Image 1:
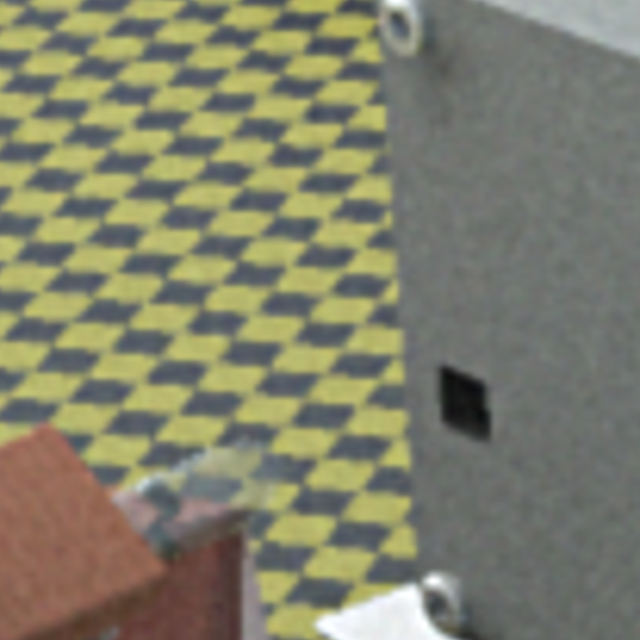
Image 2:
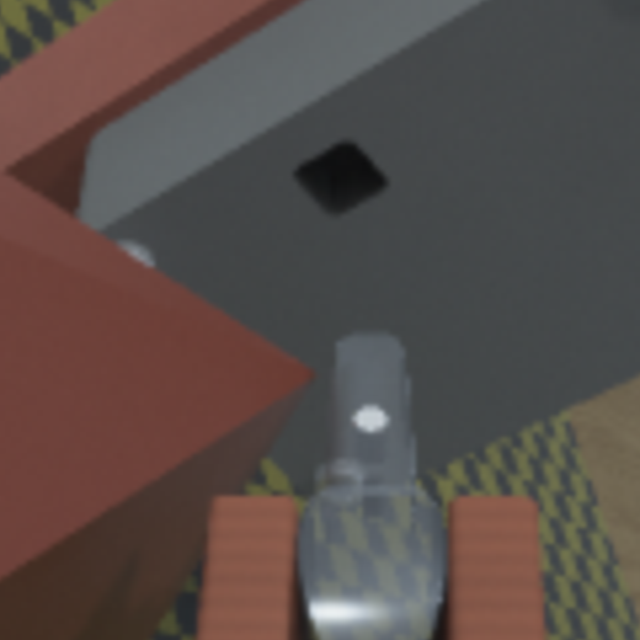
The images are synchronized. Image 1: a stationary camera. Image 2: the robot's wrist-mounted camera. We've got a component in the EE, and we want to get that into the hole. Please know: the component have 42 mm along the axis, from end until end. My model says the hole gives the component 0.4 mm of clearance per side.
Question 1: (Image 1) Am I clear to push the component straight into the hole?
Not yet. Turn the component 34° counterclockwise, as seen from its back end. Move the component 3 mm toward the bottom of the picture and 2 mm to the far side. Then slide it straight in.

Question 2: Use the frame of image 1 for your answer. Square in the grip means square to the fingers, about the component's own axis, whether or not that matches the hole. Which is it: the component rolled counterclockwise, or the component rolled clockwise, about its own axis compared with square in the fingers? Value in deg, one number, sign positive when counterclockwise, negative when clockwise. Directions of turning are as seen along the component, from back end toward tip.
-1

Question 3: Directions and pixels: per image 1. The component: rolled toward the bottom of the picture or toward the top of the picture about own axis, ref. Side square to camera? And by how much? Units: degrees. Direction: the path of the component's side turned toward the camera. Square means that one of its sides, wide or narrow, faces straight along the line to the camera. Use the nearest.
Unclear from this view: probably between 45° up and 3° up. A closer look or another angle would help.
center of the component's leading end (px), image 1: (274,465)
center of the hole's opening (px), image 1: (464,404)
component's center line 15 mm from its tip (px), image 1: (172,515)
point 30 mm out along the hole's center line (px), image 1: (268,499)
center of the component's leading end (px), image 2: (369,345)
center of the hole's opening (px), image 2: (340,179)
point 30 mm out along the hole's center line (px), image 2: (340,370)
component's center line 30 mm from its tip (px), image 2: (372,584)
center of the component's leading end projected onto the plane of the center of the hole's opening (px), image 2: (366,162)
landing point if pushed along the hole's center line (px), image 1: (461,376)

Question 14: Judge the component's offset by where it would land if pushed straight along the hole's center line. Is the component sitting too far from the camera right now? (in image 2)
No

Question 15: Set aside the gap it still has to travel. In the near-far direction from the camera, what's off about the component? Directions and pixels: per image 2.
It's too near the camera.
